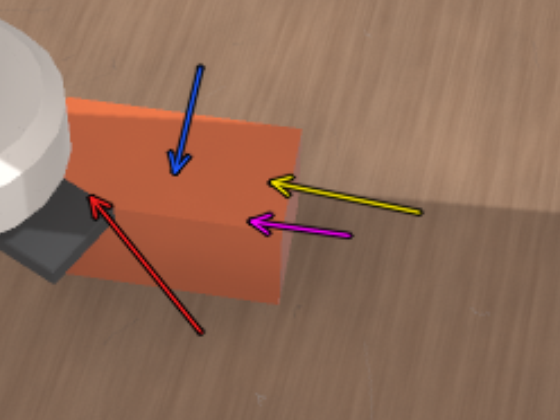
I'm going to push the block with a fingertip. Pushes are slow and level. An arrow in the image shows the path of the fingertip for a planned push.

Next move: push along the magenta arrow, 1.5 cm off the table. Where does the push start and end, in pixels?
From (349, 235) to (251, 221)

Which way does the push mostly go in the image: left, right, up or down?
left

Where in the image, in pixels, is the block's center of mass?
(173, 201)

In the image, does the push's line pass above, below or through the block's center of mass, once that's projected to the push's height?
Through it

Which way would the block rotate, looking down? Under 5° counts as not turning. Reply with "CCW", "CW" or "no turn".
no turn
